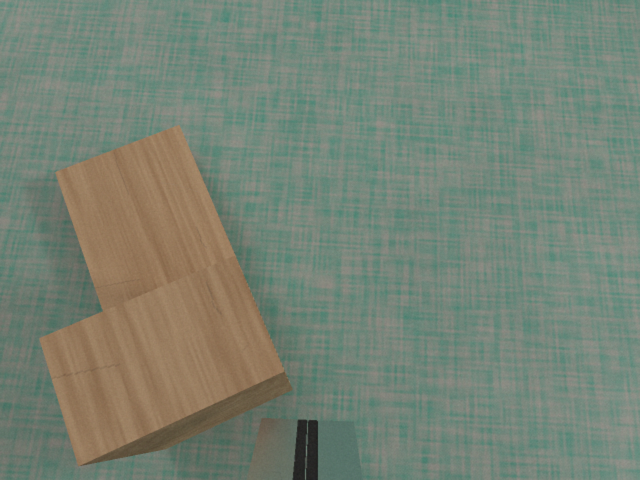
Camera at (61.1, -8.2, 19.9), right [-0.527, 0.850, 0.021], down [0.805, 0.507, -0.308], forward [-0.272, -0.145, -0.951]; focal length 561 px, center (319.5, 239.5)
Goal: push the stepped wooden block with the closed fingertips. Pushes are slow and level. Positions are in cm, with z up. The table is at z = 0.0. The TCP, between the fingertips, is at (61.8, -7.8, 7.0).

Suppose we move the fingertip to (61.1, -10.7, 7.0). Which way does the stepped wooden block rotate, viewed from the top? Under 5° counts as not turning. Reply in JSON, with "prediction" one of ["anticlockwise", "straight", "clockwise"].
{"prediction": "straight"}
